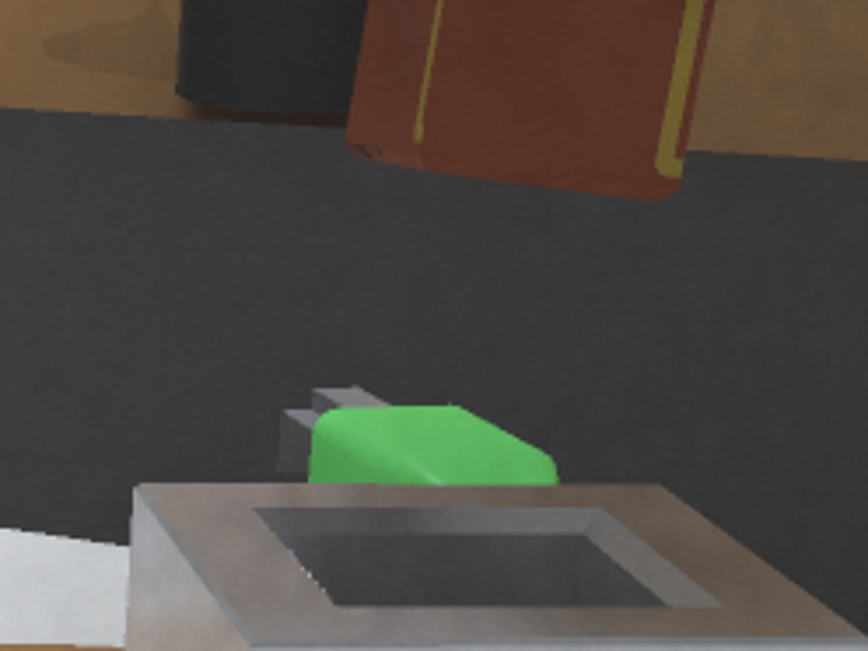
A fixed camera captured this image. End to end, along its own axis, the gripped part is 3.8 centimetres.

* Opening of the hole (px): (476, 554)
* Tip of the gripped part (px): (503, 178)
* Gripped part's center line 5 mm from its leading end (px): (518, 96)
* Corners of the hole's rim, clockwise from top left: (277, 512), (585, 512), (692, 599), (354, 600)
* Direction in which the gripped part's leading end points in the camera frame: [-0.13, 0.96, 0.25]
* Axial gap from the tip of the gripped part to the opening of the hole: 22.7 mm
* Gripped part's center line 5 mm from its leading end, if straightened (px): (511, 96)
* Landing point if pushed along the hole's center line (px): (468, 535)

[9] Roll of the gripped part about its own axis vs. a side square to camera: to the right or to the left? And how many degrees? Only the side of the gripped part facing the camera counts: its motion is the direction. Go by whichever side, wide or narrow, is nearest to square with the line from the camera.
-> Right, 19 degrees

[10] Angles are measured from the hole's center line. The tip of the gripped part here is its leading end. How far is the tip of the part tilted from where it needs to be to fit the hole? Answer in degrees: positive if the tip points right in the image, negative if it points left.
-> -5°

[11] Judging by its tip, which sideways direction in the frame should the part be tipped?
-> Right

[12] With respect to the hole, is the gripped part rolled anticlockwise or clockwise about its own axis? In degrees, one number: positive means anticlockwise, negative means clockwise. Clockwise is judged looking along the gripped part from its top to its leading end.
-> 1

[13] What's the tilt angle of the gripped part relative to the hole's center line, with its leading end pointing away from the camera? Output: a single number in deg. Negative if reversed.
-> -7

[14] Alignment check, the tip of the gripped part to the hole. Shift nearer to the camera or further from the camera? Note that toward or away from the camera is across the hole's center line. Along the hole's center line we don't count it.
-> Nearer
